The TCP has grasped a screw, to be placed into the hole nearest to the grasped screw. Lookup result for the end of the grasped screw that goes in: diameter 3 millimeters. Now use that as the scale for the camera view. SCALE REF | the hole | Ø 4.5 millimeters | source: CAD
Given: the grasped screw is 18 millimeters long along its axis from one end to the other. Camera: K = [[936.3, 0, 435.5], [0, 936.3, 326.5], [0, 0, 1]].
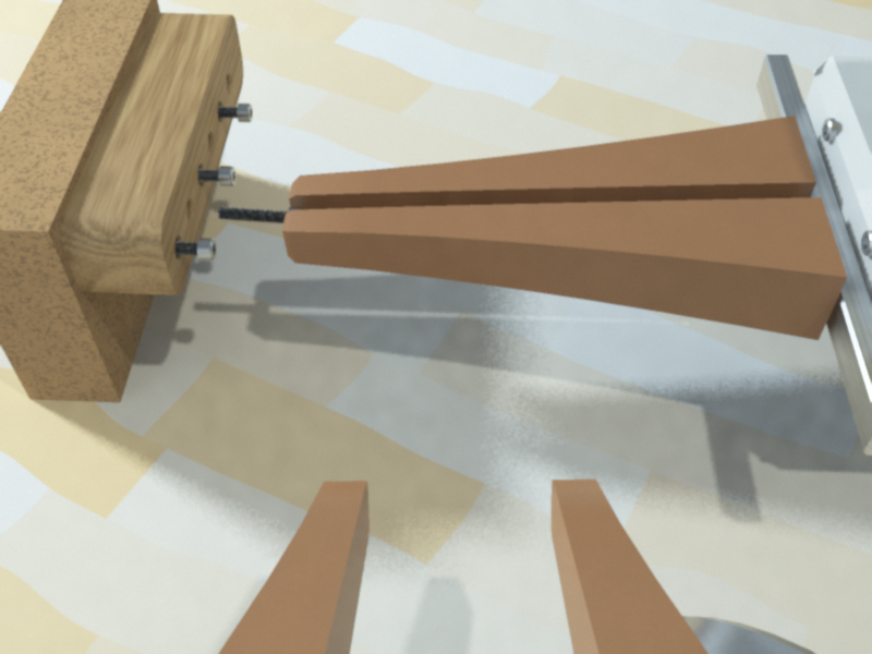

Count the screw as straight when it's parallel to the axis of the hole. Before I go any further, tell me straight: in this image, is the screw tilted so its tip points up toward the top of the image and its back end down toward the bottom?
Yes

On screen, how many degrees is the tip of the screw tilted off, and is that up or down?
2.1°, up

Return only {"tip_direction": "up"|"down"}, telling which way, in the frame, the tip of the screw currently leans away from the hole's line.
{"tip_direction": "up"}

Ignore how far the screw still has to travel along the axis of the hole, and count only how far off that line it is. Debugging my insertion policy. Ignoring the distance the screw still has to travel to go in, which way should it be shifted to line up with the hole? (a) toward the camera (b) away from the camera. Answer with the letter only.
b

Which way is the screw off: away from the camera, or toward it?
toward
